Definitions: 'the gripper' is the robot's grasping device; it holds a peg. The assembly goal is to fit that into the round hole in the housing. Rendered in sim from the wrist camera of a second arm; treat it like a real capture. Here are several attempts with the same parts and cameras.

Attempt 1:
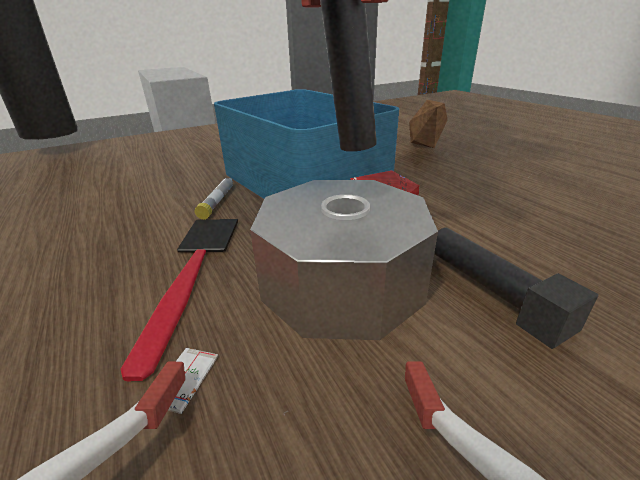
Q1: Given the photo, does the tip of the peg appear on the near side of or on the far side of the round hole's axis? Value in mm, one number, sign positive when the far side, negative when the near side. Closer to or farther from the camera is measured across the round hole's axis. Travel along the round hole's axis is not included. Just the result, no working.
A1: 6.9

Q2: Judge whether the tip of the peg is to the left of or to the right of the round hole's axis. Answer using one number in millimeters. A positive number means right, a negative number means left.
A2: 5.6

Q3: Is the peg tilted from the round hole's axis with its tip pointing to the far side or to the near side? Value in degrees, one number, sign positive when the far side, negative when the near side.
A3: 1.1

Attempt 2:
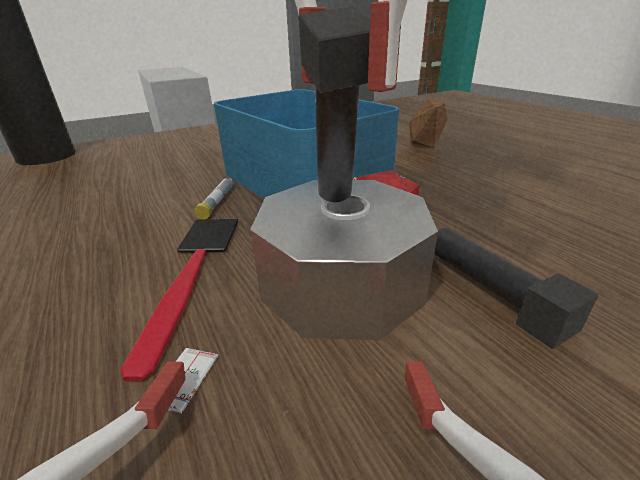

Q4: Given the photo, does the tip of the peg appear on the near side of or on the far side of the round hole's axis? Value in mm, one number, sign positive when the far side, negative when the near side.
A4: 6.9

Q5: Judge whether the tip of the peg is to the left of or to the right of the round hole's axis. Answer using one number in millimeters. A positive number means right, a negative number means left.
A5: -5.3

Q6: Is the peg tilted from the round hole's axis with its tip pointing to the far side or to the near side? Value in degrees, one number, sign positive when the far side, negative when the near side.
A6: 20.7

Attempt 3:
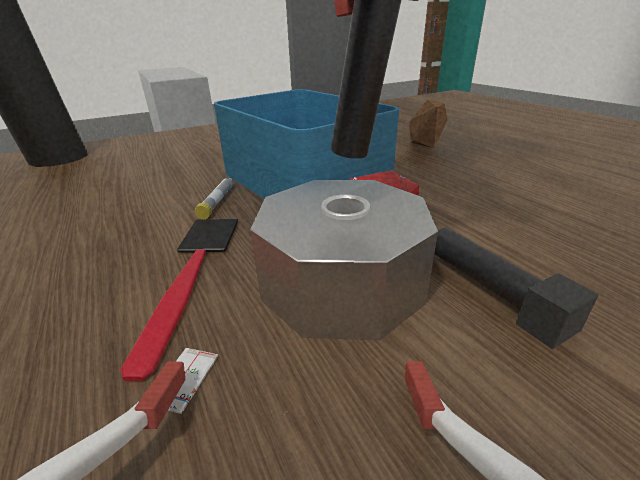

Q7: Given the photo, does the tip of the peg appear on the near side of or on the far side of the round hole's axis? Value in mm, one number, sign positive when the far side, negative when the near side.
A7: 1.5

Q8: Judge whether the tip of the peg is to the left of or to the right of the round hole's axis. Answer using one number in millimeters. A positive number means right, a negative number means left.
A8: 1.3

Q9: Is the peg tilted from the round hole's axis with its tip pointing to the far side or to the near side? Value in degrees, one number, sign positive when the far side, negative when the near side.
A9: 2.1

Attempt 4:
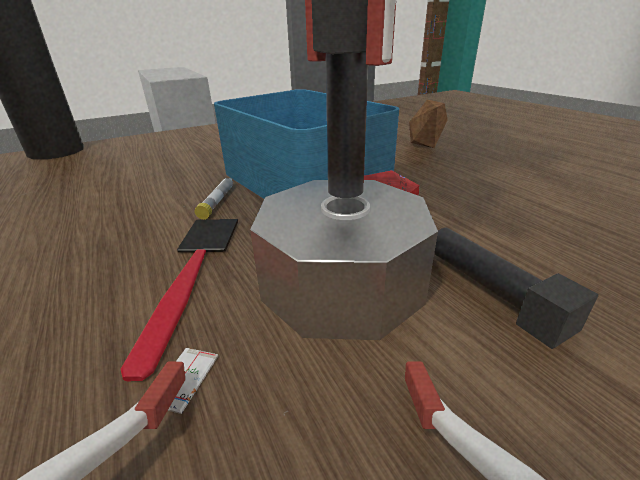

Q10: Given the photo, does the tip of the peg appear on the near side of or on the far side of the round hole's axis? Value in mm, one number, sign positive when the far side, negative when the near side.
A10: 0.0

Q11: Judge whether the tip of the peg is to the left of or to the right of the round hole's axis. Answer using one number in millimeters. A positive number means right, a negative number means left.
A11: 0.0

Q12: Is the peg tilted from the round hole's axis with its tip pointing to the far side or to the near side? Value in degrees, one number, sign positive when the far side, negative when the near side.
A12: 0.0

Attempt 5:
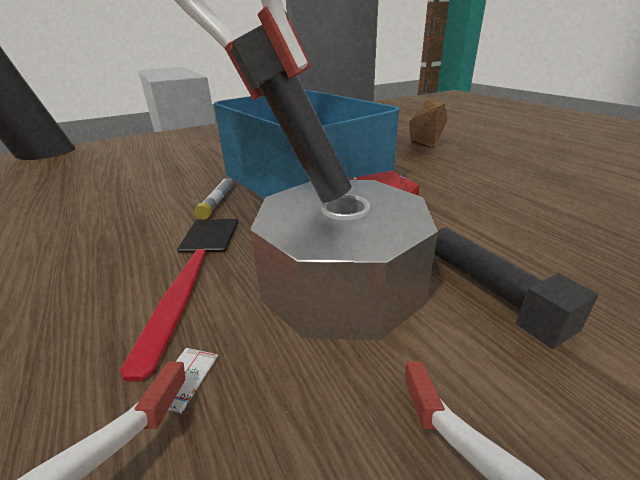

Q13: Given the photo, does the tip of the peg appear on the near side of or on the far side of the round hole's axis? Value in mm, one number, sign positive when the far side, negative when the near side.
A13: 4.2

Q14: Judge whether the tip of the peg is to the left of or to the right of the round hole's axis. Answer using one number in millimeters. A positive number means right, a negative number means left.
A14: -4.6

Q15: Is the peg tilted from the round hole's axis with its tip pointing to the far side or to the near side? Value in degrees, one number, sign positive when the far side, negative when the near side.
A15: -4.1
